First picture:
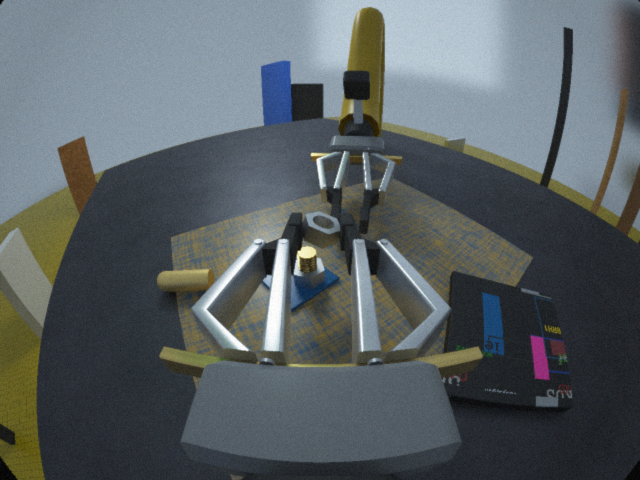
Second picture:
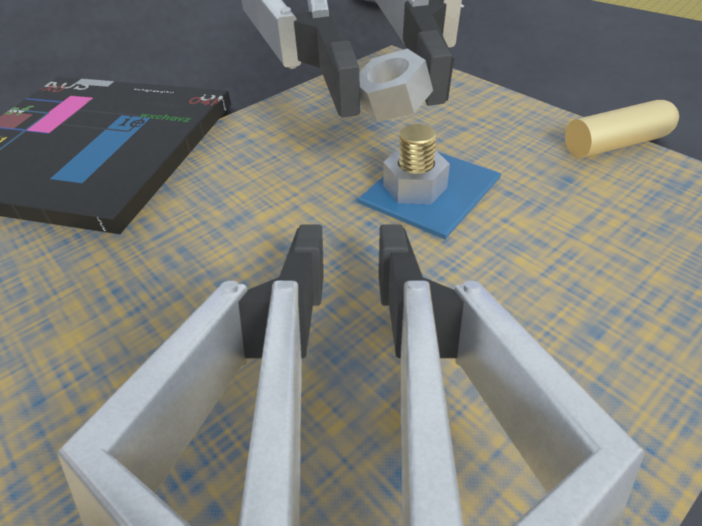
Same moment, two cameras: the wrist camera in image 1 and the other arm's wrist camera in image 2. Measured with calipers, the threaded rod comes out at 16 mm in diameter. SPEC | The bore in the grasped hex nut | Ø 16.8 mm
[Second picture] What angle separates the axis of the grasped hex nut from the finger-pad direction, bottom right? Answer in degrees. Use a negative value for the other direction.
+17
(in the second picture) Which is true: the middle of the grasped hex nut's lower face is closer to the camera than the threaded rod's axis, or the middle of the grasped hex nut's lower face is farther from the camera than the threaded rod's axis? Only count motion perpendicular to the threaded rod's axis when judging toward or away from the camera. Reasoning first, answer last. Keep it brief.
The second picture: bottom at [397, 100], threaded rod at [417, 132]
The first picture: bottom at [318, 236], threaded rod at [307, 252]
Let g be the gap along the axis, d the offset away from the second picture's camera, and s the offset to the right in the second picture
s ≈ -9.0 mm
In the second picture it looks 12.6 mm out along the axis: 0.86 g + 0.51 d + 0.01 s = 12.6
In the first picture it looks 11.4 mm out along the axis: 0.78 g - 0.59 d + 0.22 s = 11.4
Solving: g = 15.8 mm, d = -1.8 mm
=> closer
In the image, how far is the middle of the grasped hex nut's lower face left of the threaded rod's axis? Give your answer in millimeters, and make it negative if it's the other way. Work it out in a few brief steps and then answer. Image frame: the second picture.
Bottom at [397, 100], threaded rod at [417, 132]
Gap along the axis ≈ 15.8 mm
Pushed straight on, it lands at [396, 134]
Its miss has a component of 21.2 px left
Scale that way ≈ 2.35 px/mm
Offset = 21.2 / 2.35 = 9.0 mm
=> +9.0
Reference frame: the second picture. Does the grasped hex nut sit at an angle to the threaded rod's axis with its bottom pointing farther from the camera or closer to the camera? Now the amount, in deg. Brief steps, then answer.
Bottom at [397, 100]
10 mm back along its center line: [390, 78]
If it were straight, that would be at [397, 76]
The difference has a component of 1.0 px closer to the camera
At about 1.14 px/mm, that's 1.0 / 1.14 = 0.9 mm
Its top leans asin(0.9 / 10) = 5° that way, so its bottom points farther from the camera
=> farther, 5 degrees
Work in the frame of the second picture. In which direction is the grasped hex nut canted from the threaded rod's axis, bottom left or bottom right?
right
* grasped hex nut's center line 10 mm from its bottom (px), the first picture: [322, 225]
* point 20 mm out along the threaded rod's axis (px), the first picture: [306, 231]
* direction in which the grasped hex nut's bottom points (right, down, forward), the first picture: [-0.29, 0.80, 0.53]
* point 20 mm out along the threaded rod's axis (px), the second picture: [420, 88]
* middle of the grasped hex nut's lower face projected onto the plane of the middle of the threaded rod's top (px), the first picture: [318, 252]
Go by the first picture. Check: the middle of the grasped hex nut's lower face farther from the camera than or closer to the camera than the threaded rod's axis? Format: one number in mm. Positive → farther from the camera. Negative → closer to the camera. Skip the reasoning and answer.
-1.1
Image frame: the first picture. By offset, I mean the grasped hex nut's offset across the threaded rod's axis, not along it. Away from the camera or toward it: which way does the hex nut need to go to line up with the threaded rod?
away
